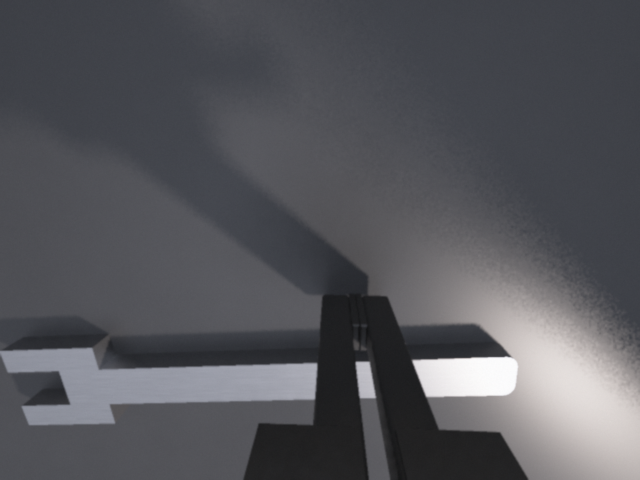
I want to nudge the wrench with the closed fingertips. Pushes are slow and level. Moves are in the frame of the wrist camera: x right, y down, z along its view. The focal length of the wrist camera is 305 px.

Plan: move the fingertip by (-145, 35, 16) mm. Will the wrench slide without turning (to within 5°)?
No.

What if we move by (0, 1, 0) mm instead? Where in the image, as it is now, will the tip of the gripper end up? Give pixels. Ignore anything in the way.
(354, 305)

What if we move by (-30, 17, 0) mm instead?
(282, 344)
